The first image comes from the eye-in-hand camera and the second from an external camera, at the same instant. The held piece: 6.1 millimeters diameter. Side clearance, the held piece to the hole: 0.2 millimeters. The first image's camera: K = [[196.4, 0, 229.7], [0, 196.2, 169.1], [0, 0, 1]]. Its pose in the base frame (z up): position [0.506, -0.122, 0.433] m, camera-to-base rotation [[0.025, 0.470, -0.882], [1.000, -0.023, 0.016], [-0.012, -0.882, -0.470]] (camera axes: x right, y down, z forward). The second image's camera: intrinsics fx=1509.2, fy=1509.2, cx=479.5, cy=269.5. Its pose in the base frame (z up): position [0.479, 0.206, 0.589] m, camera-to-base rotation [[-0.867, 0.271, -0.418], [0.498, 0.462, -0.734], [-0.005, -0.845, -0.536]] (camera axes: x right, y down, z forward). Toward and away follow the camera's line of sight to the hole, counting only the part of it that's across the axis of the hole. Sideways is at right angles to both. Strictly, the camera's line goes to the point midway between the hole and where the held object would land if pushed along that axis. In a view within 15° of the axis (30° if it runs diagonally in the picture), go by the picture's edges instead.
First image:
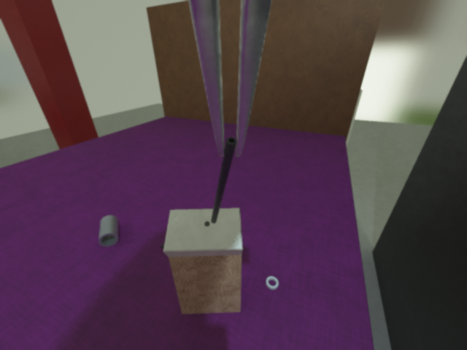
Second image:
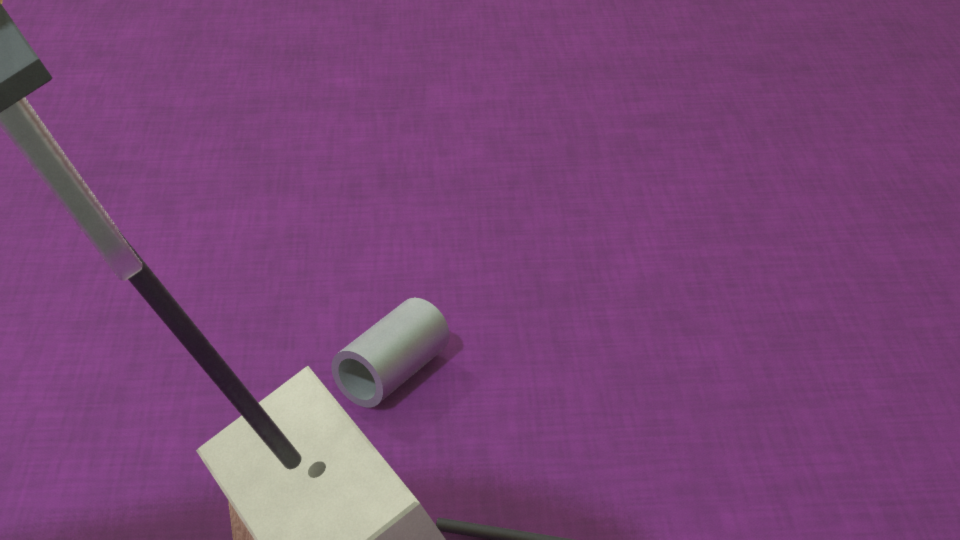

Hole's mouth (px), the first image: [207, 223]
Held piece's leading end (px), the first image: [213, 220]
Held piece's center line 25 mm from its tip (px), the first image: [216, 210]
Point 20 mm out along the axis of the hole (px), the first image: [205, 216]
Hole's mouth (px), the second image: [316, 469]
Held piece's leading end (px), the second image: [292, 460]
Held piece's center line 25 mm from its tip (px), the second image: [259, 420]
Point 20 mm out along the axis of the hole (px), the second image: [288, 433]
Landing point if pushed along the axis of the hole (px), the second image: [317, 493]
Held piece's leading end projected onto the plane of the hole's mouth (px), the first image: [214, 227]

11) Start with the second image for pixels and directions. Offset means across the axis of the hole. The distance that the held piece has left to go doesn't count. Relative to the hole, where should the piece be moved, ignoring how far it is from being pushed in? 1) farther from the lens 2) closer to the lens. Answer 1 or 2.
1

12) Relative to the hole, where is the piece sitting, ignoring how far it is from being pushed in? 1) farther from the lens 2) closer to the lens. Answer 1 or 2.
2

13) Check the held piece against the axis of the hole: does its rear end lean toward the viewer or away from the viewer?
Toward

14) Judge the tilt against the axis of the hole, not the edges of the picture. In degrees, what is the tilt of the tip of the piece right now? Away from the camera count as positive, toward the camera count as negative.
+8.8°

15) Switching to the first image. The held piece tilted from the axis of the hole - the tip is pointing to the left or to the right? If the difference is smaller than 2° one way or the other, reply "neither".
Left

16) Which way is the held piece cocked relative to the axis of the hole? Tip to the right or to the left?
Left
